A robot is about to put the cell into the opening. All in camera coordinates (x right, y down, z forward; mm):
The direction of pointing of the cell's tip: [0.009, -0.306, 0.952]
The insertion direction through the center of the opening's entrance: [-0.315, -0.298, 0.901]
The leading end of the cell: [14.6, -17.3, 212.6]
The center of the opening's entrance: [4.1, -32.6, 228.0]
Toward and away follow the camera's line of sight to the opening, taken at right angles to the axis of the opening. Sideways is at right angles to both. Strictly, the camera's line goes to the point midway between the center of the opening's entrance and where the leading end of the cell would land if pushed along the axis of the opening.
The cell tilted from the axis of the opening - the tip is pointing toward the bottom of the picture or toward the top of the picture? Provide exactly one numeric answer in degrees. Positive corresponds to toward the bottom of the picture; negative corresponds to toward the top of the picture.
-9

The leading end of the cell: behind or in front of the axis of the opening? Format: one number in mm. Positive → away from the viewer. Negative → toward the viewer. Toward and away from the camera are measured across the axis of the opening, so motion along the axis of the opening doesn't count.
+8.2

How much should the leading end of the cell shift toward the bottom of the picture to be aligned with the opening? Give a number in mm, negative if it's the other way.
-6.4

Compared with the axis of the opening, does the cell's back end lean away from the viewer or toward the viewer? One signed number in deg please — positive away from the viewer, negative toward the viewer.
-17
